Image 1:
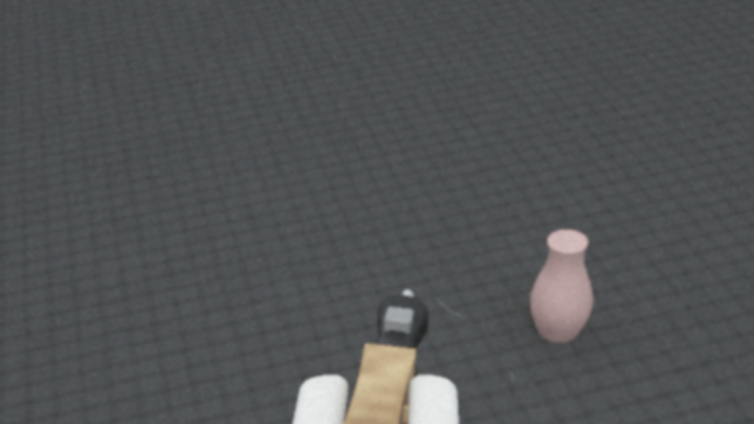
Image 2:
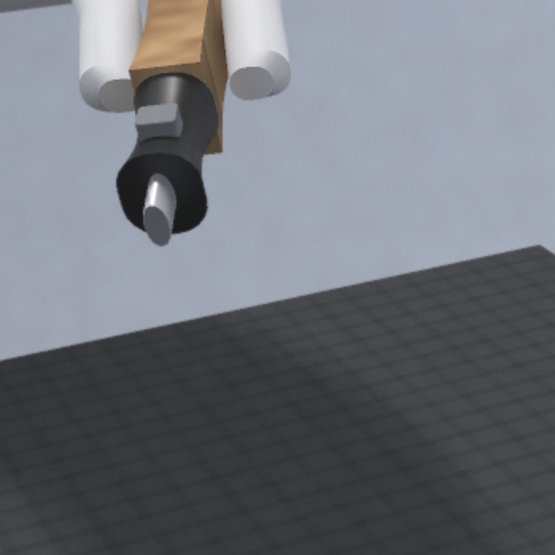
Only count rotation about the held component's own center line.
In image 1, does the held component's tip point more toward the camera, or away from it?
away
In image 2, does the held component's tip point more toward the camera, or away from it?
toward
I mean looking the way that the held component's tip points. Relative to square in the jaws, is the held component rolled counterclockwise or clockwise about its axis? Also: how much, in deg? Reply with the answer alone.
clockwise, 4°
